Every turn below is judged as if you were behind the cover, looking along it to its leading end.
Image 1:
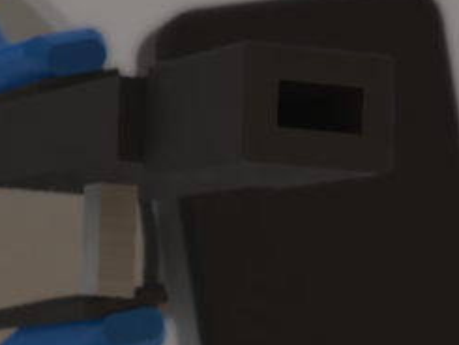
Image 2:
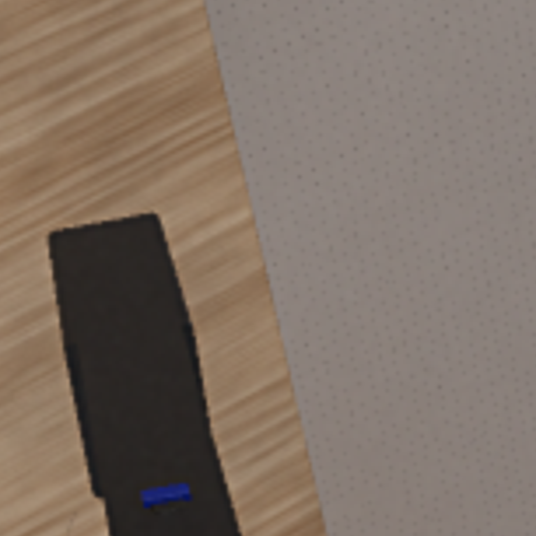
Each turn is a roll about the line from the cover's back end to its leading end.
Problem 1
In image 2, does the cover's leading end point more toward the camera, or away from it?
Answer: Away

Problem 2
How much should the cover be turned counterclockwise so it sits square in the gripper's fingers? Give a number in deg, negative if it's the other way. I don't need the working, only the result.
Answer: -15
